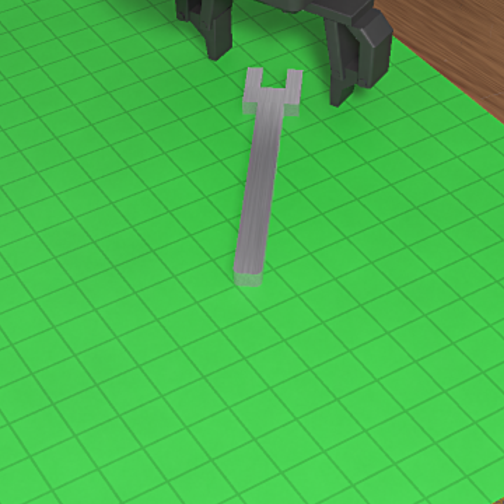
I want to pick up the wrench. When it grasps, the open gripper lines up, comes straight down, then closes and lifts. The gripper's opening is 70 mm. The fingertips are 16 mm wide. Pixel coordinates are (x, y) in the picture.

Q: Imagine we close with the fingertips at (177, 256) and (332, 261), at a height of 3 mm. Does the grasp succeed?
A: Yes.
